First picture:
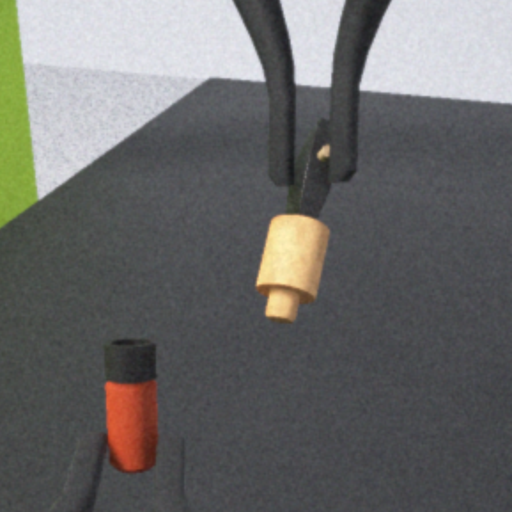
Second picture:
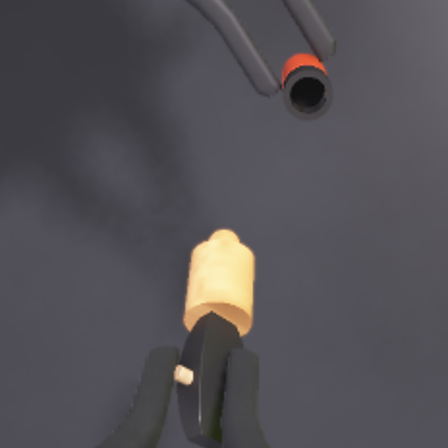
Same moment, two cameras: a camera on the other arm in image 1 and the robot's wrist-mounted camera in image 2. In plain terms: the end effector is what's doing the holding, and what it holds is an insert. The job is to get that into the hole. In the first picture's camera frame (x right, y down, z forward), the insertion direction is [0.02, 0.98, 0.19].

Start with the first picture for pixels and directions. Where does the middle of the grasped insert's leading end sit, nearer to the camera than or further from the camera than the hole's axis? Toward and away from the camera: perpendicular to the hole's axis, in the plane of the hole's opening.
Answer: Further

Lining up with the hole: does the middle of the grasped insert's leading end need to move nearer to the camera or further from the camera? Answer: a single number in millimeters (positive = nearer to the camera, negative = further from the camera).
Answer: +15.3

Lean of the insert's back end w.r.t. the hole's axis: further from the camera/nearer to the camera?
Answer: Further

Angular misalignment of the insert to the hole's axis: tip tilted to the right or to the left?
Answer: Left

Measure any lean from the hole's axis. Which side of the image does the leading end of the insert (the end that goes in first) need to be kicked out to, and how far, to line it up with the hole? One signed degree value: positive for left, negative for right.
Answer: -14°

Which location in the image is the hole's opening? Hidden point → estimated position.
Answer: (129, 342)

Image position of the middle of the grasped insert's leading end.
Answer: (279, 319)

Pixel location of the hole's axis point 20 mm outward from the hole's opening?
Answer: (125, 231)

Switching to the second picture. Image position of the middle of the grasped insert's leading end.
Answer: (224, 238)

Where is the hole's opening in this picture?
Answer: (308, 95)

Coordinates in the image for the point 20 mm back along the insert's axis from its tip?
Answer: (217, 320)

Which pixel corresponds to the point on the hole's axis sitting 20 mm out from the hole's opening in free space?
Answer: (313, 119)

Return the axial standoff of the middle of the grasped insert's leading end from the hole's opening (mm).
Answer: 1.3 mm

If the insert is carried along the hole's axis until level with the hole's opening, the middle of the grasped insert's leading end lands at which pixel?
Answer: (225, 236)

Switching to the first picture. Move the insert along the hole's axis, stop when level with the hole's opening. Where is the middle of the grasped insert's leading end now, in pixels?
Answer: (279, 326)

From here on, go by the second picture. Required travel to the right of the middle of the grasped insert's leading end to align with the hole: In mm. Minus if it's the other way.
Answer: +15.1

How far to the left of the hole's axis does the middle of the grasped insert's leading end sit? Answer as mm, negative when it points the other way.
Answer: +15.1
